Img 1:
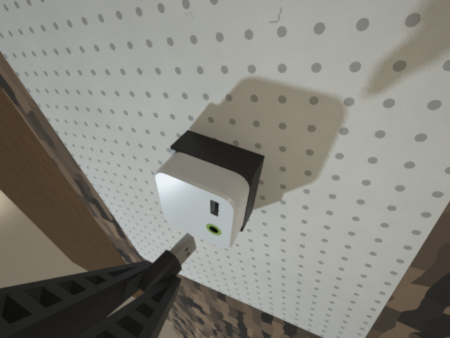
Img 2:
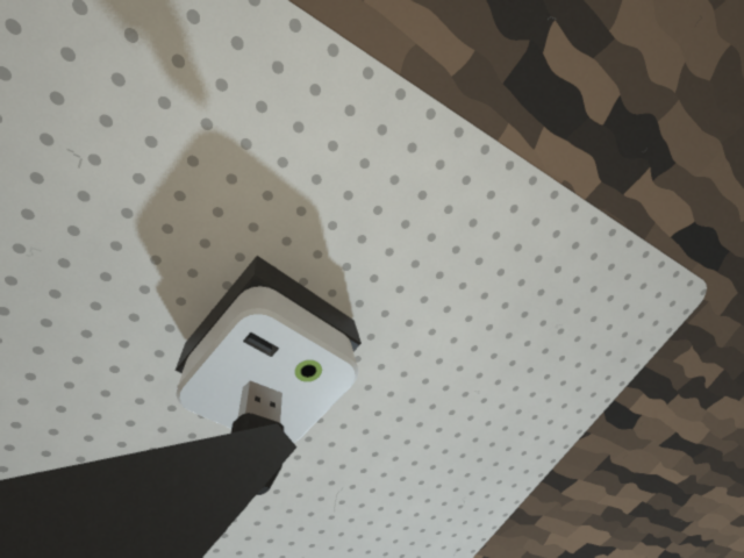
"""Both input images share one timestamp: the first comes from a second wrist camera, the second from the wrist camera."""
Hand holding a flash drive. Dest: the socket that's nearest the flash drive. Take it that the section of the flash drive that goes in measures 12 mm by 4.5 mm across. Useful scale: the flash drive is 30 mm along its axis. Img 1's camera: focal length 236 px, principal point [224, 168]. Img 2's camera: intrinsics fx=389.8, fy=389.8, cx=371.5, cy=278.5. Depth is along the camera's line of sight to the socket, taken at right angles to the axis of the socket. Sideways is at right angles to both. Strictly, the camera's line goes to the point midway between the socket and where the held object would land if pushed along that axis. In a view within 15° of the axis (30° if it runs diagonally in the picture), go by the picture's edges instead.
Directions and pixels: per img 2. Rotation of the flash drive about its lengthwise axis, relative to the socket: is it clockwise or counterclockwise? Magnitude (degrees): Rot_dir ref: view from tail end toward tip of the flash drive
counterclockwise, 2 degrees
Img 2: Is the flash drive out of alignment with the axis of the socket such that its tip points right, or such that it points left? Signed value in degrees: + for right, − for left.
2
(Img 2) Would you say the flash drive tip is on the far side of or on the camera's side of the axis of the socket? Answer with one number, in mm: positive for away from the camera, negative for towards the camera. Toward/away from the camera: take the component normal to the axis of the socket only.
2.9
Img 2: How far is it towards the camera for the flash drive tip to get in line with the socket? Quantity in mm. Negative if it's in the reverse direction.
2.9
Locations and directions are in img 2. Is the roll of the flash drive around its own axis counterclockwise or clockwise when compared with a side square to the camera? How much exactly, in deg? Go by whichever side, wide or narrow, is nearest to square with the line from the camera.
clockwise, 29 degrees
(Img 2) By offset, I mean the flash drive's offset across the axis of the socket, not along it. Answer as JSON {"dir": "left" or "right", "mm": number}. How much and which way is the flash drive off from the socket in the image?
{"dir": "right", "mm": 1.5}
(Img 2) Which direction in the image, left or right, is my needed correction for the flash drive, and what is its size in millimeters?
Left, 1.5 mm
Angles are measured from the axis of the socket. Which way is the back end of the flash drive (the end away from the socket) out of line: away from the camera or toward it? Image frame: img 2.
Away from the camera
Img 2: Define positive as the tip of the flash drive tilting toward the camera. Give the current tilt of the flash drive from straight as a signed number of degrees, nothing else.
14
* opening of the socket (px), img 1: [214, 208]
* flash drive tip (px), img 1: [192, 240]
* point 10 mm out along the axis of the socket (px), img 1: [205, 222]
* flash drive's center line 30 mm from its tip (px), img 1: [144, 291]
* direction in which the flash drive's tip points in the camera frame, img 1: [0.63, -0.59, 0.51]
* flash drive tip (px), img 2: [262, 389]
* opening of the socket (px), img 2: [261, 344]
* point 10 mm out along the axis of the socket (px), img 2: [260, 361]
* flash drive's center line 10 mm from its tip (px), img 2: [259, 418]
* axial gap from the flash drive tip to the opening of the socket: 20.6 mm
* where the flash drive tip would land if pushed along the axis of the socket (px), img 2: [265, 351]
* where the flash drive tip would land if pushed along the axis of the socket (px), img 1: [211, 210]
